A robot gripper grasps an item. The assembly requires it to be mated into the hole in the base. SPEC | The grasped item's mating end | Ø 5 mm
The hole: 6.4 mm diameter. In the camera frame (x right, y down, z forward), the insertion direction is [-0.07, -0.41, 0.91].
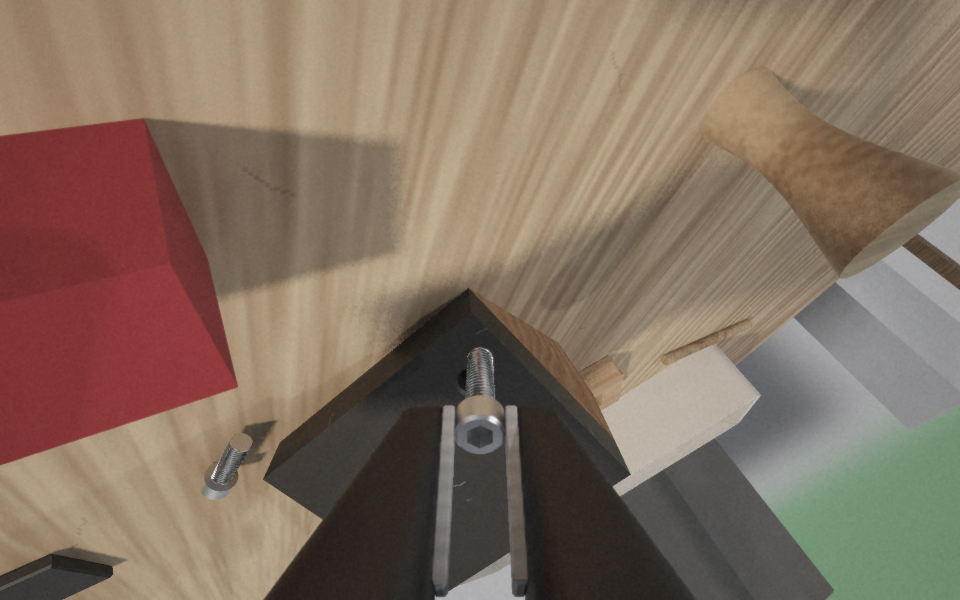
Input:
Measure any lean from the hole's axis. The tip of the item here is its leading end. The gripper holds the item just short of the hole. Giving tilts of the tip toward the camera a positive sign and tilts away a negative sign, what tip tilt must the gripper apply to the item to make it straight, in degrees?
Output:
-2°

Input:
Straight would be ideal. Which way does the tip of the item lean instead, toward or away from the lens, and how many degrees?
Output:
Toward the lens, 2°

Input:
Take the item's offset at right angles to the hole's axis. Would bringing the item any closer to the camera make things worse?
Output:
Yes

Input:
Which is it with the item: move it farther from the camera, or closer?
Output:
Move it farther from the camera, 14.3 mm.

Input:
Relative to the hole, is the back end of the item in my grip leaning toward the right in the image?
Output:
No

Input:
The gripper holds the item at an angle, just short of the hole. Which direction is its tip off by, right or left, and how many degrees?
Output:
Right, 4 degrees
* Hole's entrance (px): x=471, y=382
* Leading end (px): x=480, y=358
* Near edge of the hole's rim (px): x=470, y=370
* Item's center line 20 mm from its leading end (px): x=480, y=431
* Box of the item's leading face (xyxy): [467, 347, 492, 368]
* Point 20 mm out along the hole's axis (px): x=477, y=442
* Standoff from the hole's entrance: 13.4 mm
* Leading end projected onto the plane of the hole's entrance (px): x=475, y=325
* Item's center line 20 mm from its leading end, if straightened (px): x=488, y=427
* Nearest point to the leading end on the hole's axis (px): x=475, y=420
